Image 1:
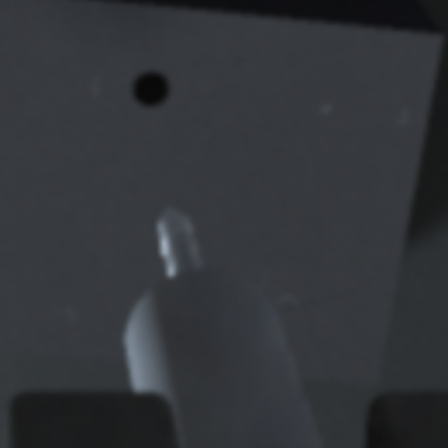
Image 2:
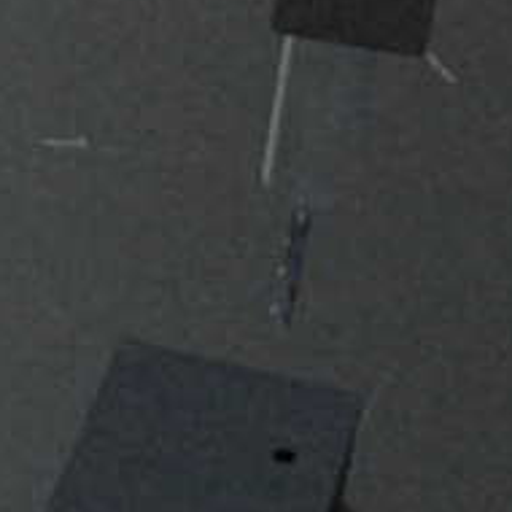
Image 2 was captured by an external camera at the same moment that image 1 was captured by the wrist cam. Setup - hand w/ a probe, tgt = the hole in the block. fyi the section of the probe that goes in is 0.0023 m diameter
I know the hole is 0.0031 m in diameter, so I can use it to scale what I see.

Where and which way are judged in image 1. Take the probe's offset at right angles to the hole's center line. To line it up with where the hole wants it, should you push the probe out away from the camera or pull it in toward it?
Pull in

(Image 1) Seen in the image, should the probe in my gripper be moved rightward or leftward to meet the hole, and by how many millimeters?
Rightward, 1 mm

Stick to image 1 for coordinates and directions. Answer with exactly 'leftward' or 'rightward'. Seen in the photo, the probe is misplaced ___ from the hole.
leftward
